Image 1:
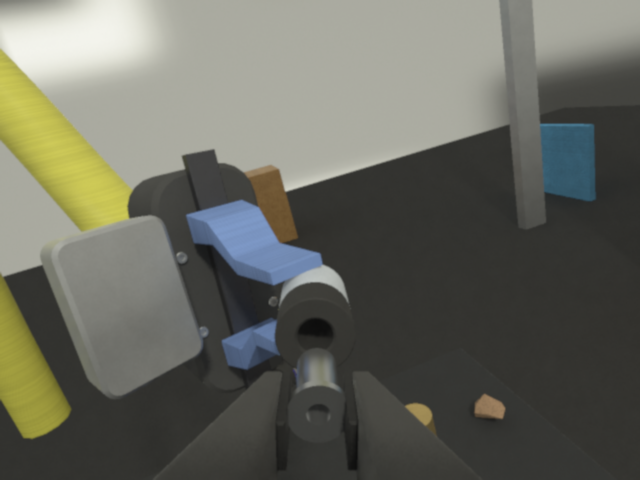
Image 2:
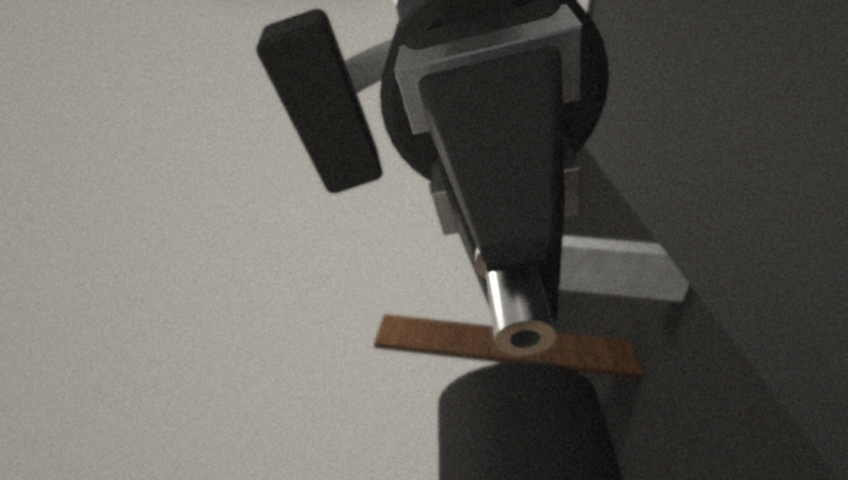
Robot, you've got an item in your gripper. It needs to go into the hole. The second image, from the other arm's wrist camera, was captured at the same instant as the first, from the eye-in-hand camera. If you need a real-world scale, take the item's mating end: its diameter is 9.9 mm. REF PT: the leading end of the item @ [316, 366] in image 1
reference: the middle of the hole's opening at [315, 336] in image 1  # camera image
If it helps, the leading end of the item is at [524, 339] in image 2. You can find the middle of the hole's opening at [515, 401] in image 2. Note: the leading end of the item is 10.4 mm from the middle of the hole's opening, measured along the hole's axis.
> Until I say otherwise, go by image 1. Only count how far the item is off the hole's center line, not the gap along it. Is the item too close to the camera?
No.

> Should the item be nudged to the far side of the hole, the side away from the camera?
No
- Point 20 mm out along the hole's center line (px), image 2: [498, 296]

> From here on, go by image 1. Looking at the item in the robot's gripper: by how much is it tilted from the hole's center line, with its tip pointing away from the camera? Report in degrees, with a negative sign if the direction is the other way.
-0.1
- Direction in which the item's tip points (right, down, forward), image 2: [-0.02, 0.67, -0.74]
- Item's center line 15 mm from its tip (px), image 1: [318, 400]
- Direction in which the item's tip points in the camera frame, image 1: [-0.03, -0.21, 0.98]
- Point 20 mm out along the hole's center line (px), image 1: [317, 374]
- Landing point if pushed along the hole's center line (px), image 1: [315, 347]
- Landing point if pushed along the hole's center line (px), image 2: [536, 399]
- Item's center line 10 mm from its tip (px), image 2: [515, 292]
